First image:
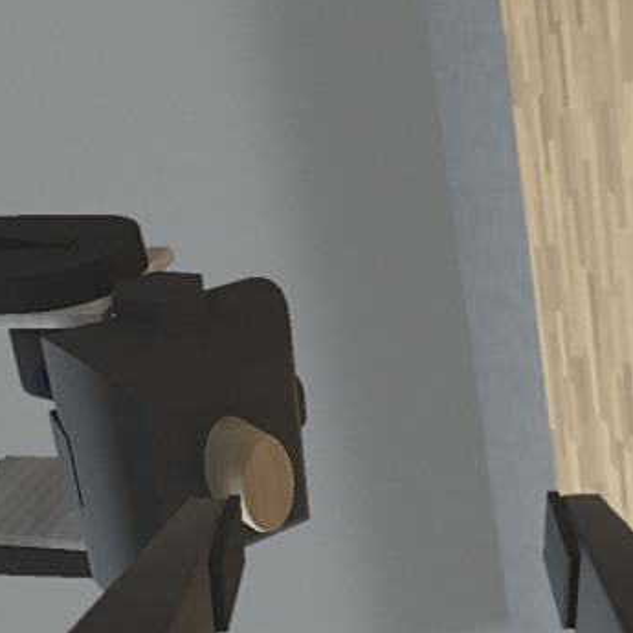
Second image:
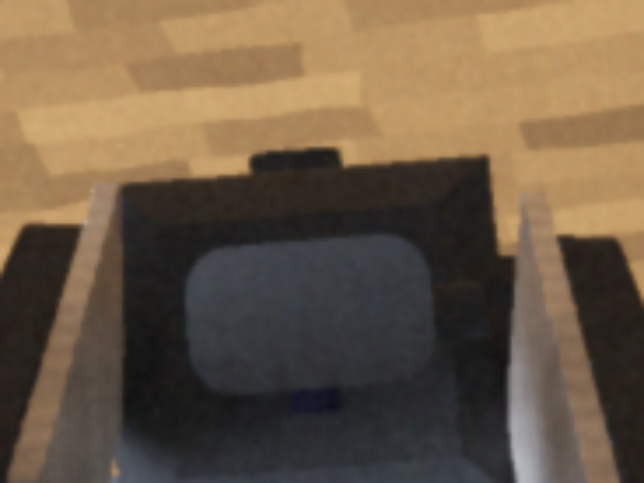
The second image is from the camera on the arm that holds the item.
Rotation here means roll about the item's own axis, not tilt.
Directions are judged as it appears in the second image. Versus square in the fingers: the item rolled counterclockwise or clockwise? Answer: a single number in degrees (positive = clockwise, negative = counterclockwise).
-6

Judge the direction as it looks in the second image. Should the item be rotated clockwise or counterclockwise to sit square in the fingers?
Clockwise

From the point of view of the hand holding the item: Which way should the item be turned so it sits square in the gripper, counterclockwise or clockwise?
Clockwise

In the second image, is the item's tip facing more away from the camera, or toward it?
Away
